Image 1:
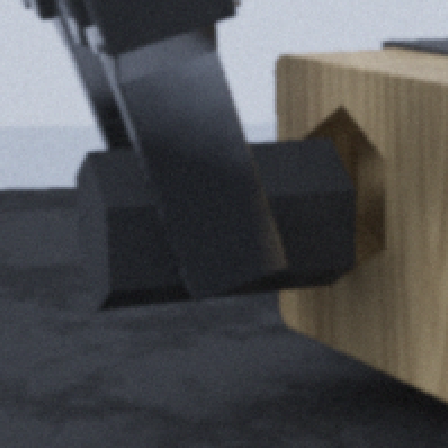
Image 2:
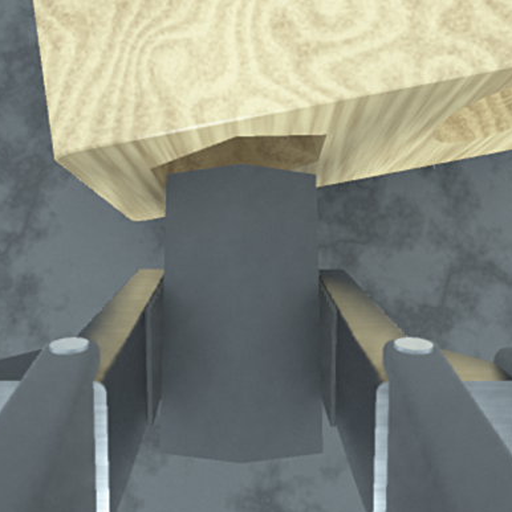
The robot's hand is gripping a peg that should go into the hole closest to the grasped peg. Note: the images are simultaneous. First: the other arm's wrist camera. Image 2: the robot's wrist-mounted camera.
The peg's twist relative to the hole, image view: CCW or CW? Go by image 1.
CW
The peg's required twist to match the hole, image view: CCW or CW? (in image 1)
CCW
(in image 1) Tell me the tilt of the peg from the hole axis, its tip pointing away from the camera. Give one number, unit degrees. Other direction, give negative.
-10
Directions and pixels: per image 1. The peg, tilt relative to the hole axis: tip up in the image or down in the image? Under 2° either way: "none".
Down
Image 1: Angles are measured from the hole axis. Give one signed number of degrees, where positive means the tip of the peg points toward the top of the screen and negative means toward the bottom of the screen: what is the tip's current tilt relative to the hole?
-3
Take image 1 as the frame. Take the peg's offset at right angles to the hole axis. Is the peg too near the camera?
No
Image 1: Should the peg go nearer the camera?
Yes
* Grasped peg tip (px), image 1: (331, 213)
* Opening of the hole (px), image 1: (343, 191)
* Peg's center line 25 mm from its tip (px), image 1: (221, 221)
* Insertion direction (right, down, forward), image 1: [0.76, -0.16, 0.63]
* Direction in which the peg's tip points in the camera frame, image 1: [0.87, -0.11, 0.48]
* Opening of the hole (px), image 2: (240, 164)
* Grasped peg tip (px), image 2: (241, 184)
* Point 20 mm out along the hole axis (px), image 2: (259, 260)
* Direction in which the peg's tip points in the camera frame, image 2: [0.00, -0.98, 0.19]
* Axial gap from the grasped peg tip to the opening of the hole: 0.30 cm
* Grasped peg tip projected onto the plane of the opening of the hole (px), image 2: (238, 170)
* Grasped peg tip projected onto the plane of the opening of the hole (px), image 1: (342, 211)
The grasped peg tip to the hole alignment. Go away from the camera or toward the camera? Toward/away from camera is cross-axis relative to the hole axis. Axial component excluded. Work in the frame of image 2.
Toward
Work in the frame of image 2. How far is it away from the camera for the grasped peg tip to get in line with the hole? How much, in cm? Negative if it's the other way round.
-0.46
